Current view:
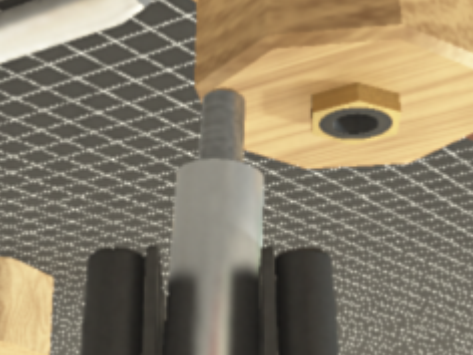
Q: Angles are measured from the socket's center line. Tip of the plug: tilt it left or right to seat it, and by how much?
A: Left by 2°
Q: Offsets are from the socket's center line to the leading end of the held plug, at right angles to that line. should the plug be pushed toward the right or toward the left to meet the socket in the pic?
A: toward the right
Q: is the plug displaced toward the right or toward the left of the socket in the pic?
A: toward the left
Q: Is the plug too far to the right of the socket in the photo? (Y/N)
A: N
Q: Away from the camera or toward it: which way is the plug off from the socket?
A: toward
